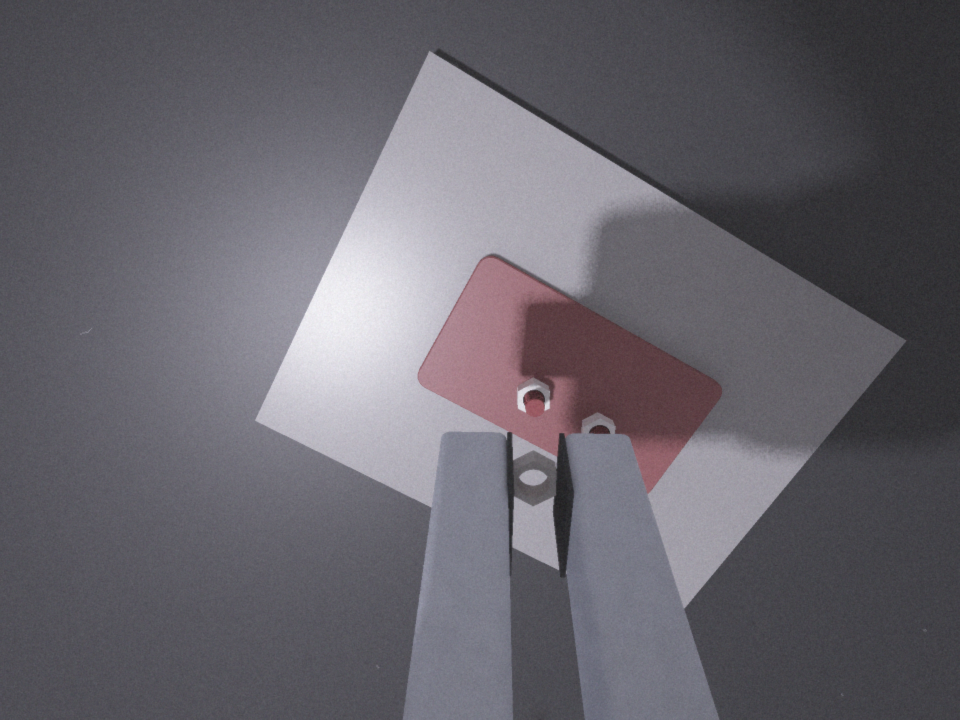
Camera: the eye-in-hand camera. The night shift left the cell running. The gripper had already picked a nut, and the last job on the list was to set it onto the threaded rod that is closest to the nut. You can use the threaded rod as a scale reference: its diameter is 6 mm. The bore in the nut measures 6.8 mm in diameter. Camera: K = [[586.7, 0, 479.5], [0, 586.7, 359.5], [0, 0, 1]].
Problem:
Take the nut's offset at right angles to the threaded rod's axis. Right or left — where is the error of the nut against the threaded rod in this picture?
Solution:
Left

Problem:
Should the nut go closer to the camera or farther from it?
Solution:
Farther

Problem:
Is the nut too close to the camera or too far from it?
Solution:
Too close
